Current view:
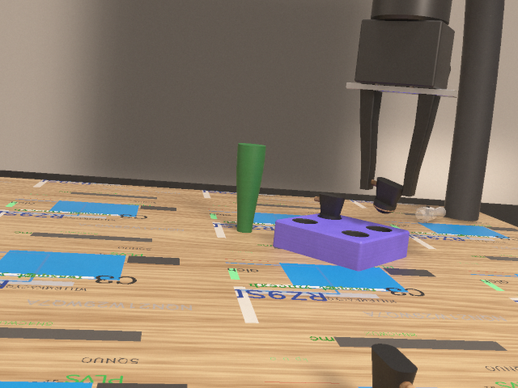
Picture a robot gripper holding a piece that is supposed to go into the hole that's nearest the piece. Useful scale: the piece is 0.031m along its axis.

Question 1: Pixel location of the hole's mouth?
[379, 228]
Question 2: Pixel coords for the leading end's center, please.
[383, 211]
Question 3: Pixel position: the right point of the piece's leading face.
[389, 212]
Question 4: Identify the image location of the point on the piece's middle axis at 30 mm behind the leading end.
[390, 183]
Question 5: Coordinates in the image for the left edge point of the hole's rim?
[366, 227]
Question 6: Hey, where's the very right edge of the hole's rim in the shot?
[391, 230]
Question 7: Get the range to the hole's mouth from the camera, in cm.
61.3 cm
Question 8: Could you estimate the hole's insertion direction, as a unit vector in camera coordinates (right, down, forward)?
[-0.09, 0.99, 0.15]
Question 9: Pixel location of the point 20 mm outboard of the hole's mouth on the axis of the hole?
[381, 209]
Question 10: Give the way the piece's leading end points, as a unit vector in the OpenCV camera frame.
[-0.18, 0.91, 0.37]
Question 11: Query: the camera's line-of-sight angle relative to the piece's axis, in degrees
68.9 deg
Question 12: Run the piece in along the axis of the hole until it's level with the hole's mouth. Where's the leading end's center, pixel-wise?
[380, 228]
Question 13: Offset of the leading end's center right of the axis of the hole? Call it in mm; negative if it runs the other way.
+2
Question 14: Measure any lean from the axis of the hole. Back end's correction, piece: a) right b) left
b
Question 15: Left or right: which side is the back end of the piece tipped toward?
Right
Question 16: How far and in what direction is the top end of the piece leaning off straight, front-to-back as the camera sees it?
11.9° toward the camera
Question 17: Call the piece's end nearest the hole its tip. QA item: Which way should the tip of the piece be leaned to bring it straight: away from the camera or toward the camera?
The tip should be leaned 11.9° toward the camera.
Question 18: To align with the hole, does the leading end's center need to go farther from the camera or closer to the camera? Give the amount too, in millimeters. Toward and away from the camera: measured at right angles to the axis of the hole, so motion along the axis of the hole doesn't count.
Can't tell exactly from this view: somewhere between 9 mm closer and 13 mm farther. I'd look again from closer, or from another side.
